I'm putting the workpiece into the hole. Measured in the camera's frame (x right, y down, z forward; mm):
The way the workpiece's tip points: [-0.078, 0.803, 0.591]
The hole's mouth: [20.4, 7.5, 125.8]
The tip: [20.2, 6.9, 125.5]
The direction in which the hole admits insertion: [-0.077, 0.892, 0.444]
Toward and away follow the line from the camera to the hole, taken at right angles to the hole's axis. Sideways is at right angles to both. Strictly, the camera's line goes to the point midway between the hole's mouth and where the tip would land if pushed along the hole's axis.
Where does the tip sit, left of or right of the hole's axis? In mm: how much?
0 mm
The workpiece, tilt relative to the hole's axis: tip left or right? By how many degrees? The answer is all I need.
Left, 2°
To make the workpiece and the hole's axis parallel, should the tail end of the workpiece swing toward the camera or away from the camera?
Away
